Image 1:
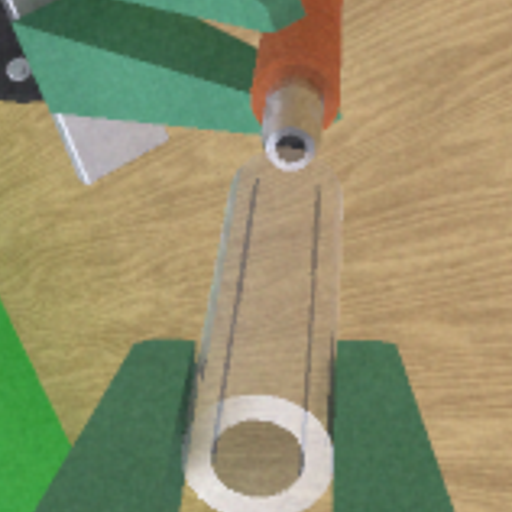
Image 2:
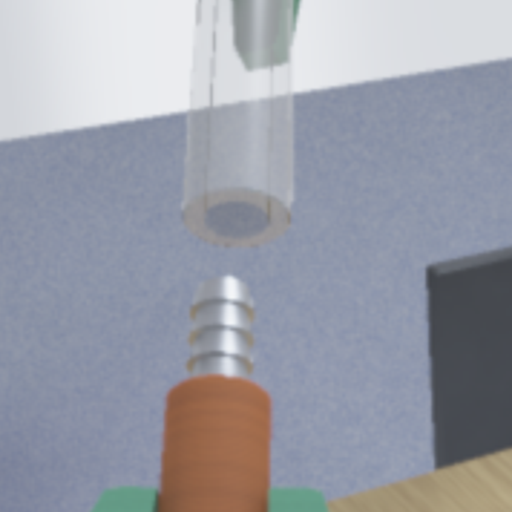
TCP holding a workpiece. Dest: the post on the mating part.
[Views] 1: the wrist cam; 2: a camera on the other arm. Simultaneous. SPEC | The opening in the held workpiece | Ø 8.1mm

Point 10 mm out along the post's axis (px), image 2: (226, 219)

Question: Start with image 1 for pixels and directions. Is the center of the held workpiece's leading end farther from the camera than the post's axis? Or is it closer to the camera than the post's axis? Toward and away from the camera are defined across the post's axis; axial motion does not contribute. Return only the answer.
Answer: Farther
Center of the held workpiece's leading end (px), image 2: (236, 220)
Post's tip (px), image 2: (223, 290)
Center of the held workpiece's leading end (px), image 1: (286, 197)
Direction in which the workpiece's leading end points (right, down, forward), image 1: [0.03, -0.35, 0.93]
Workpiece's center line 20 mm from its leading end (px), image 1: (275, 293)
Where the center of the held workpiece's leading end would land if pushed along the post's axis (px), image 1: (289, 159)
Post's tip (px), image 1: (290, 149)
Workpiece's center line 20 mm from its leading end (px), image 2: (241, 92)
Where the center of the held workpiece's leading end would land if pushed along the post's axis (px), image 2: (234, 288)
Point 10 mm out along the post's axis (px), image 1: (286, 188)
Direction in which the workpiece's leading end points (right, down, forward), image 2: [-0.01, 0.82, -0.57]
